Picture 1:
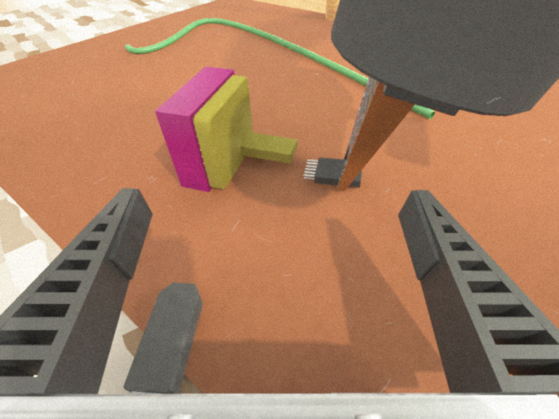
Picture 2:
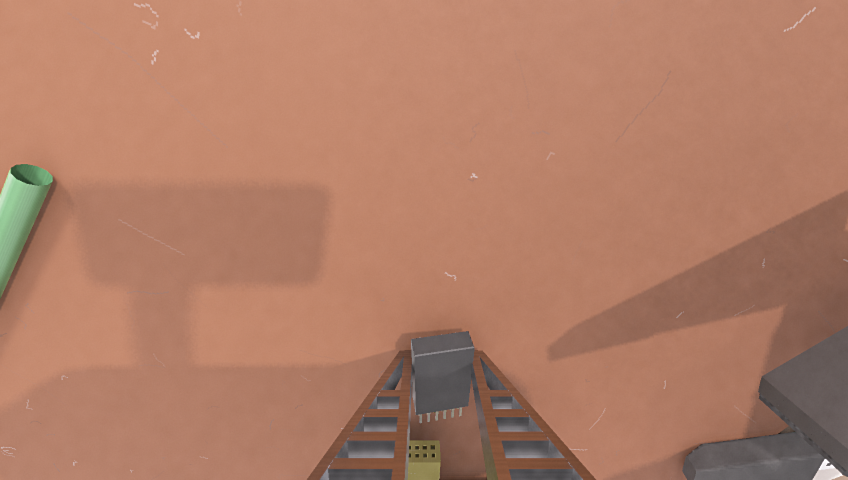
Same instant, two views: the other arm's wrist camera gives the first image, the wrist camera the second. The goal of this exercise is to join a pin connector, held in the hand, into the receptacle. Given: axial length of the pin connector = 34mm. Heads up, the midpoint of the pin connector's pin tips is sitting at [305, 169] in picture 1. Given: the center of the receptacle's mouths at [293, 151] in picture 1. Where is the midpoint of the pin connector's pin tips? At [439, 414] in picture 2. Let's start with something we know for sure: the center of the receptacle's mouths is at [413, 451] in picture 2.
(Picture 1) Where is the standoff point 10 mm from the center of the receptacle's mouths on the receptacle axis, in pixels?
[309, 153]

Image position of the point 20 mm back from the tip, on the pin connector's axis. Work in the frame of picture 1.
[337, 172]

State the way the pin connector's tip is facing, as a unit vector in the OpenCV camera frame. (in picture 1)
[-0.96, -0.13, 0.24]

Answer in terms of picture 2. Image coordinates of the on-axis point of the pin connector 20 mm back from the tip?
[441, 375]

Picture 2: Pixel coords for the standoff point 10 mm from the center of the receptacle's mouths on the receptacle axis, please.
[413, 432]

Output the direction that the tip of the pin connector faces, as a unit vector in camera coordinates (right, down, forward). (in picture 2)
[0.00, 0.83, 0.56]

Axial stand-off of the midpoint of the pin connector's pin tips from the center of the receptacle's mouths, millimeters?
10 mm

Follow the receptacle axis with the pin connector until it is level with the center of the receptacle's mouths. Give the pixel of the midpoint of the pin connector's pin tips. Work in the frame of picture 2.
[438, 434]

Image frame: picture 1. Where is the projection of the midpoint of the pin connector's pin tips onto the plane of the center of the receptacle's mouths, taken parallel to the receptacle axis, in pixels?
[290, 166]

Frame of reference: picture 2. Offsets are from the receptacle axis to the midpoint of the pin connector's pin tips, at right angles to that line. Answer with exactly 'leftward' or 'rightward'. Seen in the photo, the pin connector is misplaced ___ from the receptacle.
rightward

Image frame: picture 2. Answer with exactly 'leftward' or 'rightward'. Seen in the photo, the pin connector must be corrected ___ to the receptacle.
leftward

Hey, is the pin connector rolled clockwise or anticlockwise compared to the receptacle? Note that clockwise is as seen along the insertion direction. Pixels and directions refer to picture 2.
Anticlockwise

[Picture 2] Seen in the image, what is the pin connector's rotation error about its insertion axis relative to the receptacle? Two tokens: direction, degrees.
anticlockwise 9

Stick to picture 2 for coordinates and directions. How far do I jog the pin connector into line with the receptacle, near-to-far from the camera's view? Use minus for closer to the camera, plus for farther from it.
-6 mm

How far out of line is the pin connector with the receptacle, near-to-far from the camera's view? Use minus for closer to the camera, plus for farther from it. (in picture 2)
+6 mm

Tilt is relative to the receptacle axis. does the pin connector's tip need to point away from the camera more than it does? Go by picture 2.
no

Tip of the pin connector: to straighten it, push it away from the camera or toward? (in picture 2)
Toward

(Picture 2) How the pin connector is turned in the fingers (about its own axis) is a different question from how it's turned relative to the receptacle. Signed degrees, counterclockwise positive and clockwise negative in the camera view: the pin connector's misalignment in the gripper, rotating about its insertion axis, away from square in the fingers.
10°

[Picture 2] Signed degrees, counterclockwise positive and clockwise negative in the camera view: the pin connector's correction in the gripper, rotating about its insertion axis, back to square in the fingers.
-10°
